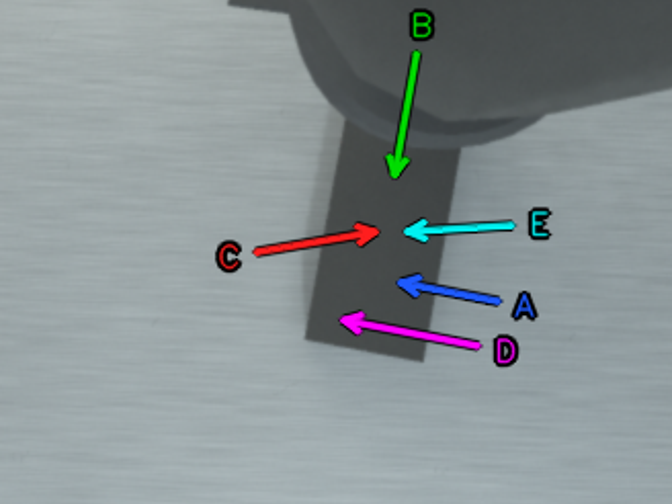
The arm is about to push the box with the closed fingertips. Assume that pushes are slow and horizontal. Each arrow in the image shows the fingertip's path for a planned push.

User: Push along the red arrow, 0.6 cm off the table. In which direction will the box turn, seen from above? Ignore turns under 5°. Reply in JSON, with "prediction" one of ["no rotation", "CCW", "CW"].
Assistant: {"prediction": "no rotation"}
